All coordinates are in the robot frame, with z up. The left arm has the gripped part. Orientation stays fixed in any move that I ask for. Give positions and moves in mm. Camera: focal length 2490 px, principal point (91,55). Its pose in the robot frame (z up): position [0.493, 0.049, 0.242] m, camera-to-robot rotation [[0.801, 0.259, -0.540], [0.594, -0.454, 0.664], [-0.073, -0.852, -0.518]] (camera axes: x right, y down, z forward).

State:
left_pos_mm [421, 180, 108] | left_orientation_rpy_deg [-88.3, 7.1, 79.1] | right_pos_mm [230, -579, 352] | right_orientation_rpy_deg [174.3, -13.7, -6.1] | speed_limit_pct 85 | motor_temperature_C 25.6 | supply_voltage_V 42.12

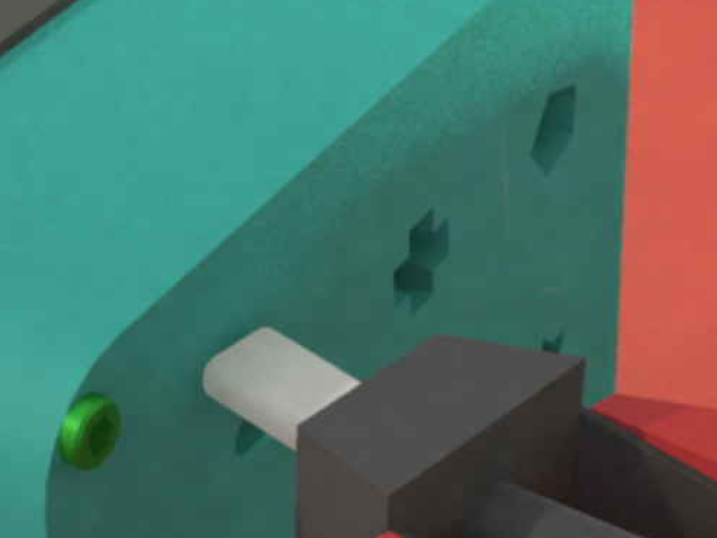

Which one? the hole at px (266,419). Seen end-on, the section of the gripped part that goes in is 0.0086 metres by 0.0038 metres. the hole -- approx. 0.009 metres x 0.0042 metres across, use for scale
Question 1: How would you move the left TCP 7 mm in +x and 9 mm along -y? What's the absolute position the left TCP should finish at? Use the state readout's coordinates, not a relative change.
[428, 171, 108]
